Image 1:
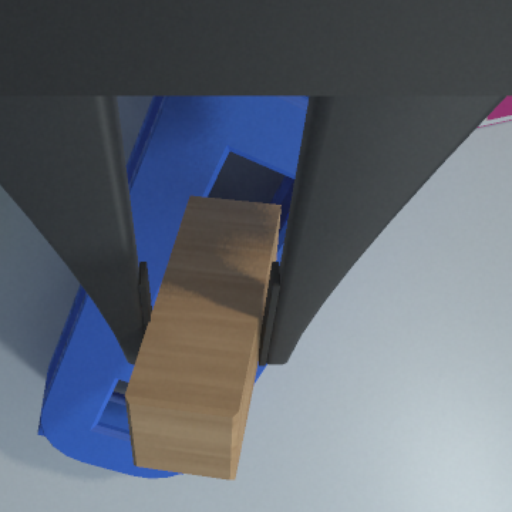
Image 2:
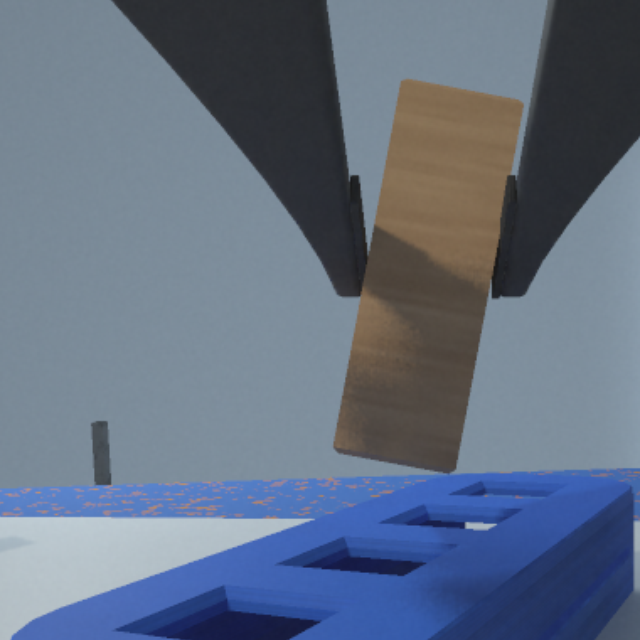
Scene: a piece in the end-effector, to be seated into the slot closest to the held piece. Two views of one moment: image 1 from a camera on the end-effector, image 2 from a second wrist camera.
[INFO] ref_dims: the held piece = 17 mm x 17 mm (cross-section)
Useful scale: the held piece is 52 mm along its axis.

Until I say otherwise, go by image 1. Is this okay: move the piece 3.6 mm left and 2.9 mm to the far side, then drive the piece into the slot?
No. That move goes the wrong way. Swing the piece's back end 13° right and 3° to the near side, pivoting on its tip. Twist it 24° clockwise, as seen from its back end. Move the piece 3.6 mm right and 2.9 mm to the far side. Then push it straight in.
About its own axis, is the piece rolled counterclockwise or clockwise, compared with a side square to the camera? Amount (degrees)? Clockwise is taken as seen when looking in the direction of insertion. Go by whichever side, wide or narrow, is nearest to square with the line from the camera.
counterclockwise, 10°
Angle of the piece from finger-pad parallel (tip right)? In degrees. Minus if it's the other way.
+11
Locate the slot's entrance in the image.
(249, 209)
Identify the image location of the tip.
(234, 236)
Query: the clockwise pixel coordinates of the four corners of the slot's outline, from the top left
(230, 154), (308, 188), (267, 258), (193, 229)
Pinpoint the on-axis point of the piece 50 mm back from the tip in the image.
(184, 433)
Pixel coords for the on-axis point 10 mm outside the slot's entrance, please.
(253, 235)
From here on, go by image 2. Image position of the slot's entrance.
(370, 554)
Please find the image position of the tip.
(394, 461)
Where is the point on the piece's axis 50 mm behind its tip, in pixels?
(457, 123)
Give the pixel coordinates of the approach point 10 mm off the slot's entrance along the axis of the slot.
(368, 488)
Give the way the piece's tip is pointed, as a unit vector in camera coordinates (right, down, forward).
[-0.18, 0.98, 0.01]
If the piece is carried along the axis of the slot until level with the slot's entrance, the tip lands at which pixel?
(397, 557)
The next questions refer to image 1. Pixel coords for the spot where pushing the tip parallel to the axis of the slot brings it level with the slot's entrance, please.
(230, 199)
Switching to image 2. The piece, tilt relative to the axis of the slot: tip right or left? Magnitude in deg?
left, 12°
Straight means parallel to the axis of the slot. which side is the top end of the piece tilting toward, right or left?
right
